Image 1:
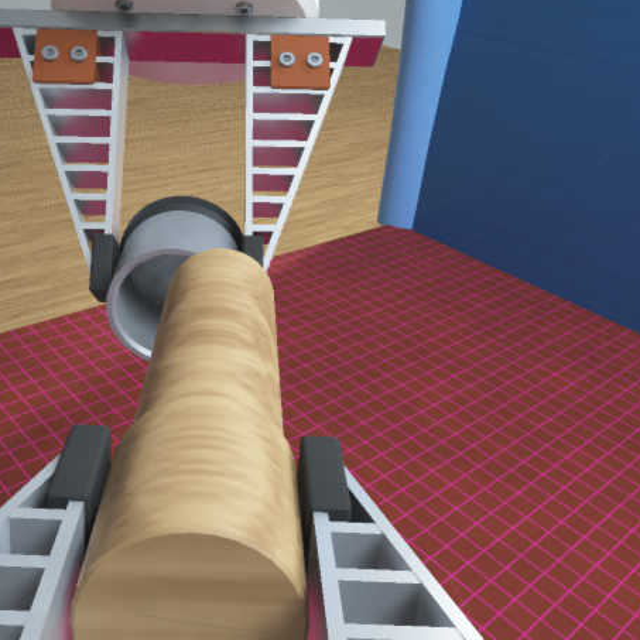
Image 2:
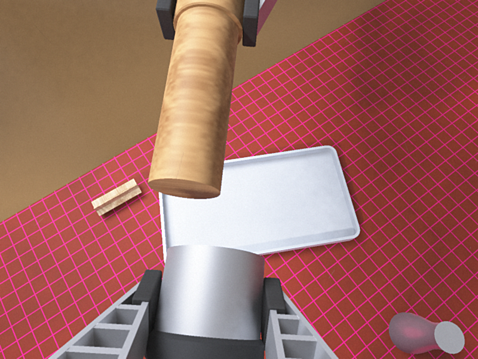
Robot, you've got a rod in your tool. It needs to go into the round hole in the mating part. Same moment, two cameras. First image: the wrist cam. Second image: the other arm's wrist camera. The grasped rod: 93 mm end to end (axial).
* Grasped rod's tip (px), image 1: [220, 298]
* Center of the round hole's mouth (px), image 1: [173, 309]
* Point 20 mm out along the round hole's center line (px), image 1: [164, 351]
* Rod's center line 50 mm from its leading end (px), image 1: [209, 419]
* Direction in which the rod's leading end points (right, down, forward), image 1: [-0.02, -0.30, 0.95]
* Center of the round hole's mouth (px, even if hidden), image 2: [216, 255]
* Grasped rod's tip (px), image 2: [184, 189]
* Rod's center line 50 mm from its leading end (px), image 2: [203, 63]
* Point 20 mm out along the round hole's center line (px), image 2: [222, 201]
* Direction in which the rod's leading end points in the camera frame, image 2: [-0.09, 0.95, -0.30]
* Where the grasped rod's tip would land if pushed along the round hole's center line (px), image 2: [175, 244]
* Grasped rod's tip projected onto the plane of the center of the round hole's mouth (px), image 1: [223, 263]
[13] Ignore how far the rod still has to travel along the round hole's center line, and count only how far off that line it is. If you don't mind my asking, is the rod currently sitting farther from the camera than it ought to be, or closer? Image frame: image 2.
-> closer
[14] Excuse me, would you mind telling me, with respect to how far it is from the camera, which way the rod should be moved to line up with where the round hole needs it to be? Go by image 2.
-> Farther from the camera
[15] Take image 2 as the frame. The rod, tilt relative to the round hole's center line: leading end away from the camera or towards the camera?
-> Away
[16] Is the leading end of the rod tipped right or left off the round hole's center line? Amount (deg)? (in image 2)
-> Right, 0.5°
